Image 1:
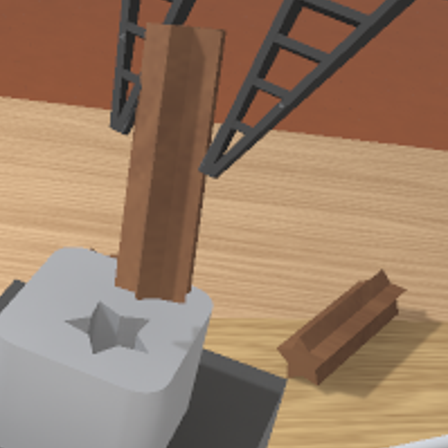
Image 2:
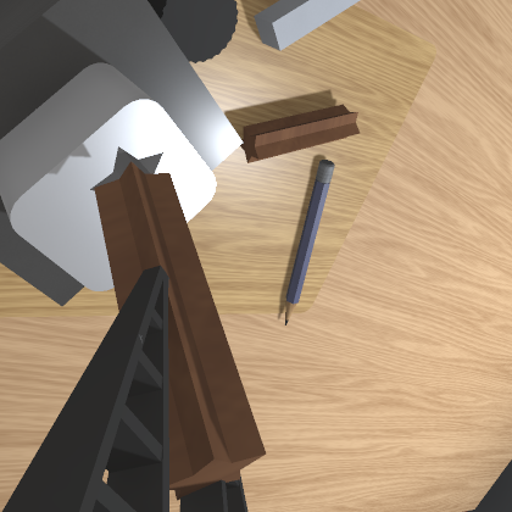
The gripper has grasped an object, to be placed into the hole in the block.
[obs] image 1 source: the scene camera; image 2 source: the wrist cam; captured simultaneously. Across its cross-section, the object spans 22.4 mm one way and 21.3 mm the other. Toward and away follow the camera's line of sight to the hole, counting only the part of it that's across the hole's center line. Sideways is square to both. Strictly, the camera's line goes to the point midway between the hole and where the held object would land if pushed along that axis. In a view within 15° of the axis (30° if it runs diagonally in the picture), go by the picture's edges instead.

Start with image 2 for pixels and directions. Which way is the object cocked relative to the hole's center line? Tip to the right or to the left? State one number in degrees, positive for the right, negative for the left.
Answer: 18
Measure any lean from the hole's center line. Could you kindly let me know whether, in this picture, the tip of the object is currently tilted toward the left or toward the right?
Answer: The tip is tilted toward the right.
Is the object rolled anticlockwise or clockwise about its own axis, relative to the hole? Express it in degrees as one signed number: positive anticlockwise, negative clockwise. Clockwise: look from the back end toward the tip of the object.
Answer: -10
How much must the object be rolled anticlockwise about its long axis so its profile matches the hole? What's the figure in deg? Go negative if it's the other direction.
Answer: 10
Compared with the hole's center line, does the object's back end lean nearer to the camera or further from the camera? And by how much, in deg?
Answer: further, 10 deg
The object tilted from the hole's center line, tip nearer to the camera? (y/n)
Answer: yes
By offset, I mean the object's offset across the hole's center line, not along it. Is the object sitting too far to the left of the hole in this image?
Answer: Yes
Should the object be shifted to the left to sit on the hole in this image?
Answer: No
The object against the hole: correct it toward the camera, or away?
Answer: away
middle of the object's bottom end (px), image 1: (154, 292)
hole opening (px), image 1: (111, 329)
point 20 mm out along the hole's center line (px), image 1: (121, 275)
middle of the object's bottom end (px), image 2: (133, 188)
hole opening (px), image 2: (131, 180)
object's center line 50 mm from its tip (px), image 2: (176, 347)
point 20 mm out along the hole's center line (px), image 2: (155, 210)
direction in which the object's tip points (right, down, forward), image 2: [-0.28, -0.67, 0.69]
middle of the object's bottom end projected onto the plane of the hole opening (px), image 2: (112, 162)
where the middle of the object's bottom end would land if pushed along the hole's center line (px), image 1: (144, 340)
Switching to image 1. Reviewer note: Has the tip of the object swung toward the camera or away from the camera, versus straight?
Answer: The tip has swung 20° toward the camera.
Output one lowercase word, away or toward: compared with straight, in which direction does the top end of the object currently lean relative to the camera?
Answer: away
